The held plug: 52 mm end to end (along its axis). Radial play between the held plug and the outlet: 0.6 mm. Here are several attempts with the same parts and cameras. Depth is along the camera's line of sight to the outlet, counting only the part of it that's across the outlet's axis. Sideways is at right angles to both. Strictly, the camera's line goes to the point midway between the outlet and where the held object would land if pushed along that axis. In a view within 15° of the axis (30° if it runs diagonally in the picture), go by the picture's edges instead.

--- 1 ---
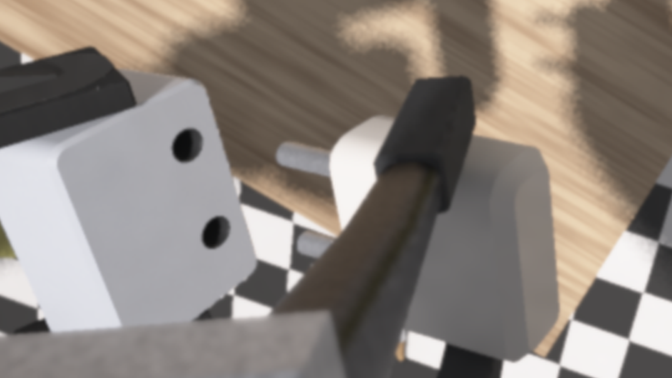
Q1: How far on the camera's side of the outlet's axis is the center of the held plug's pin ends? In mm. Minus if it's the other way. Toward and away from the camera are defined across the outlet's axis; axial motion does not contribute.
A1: -4
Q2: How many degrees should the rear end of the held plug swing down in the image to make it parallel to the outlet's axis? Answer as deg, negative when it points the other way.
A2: -2
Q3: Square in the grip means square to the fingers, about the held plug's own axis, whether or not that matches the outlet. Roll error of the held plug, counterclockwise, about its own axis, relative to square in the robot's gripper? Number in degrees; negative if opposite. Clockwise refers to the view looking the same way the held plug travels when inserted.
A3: 0
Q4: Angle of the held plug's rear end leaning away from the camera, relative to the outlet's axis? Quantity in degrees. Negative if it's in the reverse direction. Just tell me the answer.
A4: -1
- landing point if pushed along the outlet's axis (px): (222, 183)

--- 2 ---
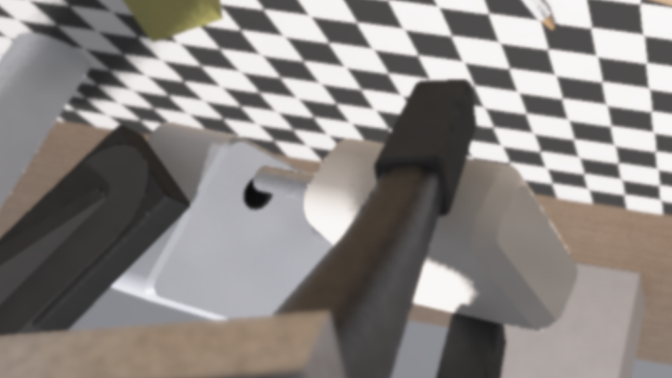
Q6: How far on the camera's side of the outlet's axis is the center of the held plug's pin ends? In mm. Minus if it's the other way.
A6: 5
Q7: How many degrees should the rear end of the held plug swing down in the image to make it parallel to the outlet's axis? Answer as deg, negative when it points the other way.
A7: 2
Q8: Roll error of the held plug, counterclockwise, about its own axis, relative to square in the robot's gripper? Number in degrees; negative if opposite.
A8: 29
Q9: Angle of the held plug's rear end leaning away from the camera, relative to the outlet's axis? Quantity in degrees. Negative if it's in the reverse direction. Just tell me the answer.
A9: 4
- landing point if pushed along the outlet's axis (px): (276, 201)

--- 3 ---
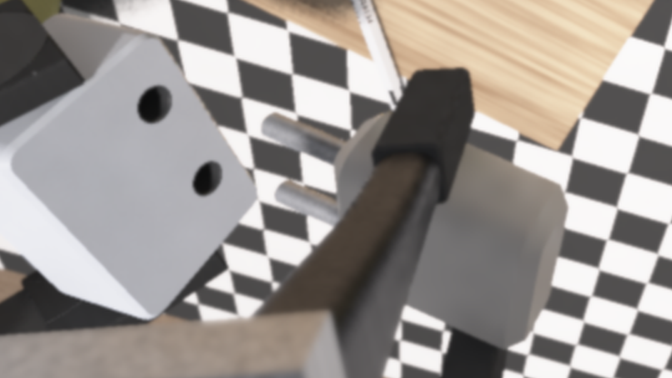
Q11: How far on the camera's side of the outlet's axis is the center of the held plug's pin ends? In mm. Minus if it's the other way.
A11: -6
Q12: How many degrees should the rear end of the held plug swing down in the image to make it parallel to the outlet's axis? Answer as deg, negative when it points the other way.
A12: -9
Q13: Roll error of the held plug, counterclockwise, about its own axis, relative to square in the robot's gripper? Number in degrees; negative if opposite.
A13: 18
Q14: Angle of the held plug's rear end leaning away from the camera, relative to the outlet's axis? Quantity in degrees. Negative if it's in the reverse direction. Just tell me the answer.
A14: 13
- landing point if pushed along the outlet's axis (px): (212, 141)

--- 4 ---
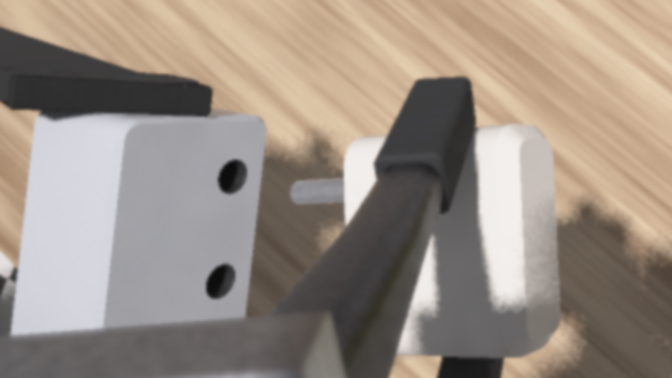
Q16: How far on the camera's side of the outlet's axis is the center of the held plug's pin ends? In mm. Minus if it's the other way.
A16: -8
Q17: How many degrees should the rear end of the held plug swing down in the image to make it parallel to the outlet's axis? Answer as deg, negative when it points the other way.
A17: 11
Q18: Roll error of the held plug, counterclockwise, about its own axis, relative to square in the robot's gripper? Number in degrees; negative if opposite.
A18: -27
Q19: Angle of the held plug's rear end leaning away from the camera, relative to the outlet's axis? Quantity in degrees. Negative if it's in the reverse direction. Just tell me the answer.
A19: -7
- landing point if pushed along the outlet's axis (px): (258, 235)

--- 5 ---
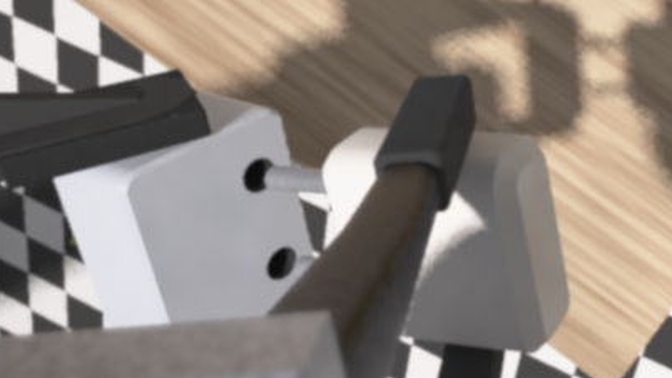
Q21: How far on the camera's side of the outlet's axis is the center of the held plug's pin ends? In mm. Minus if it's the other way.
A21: 0
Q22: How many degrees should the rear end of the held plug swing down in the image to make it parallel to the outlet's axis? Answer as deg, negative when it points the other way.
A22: 11
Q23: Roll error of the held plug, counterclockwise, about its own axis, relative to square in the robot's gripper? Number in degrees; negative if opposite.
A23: 0
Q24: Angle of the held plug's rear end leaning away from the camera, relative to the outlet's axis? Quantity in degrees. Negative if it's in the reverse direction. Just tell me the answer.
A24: 5
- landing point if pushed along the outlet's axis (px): (273, 219)

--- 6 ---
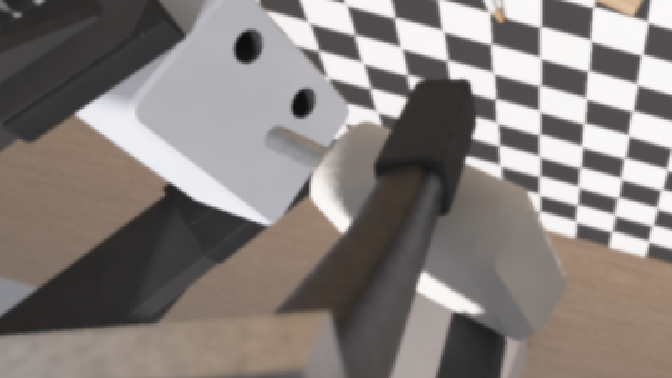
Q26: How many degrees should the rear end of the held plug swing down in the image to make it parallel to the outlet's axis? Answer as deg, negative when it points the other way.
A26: -6
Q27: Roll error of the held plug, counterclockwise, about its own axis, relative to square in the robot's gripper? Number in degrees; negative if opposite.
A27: 29
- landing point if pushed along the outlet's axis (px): (251, 149)

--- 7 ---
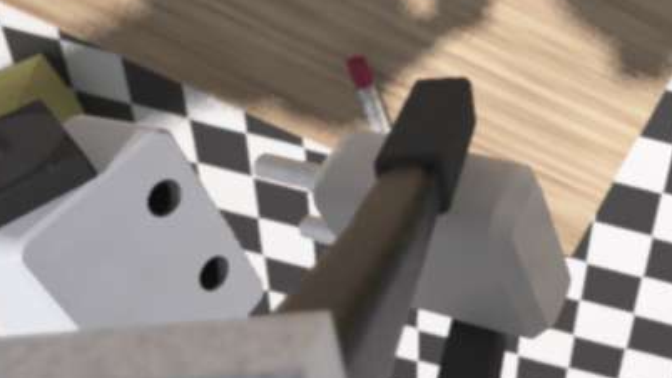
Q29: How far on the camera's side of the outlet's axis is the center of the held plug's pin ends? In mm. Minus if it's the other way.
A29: -7
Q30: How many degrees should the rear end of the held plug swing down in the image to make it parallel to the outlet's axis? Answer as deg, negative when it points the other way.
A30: -3
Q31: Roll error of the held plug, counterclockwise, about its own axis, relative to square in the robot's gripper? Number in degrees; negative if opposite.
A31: 23
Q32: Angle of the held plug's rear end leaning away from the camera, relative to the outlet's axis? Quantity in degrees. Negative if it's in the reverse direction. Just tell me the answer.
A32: 4
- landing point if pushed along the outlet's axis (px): (238, 188)
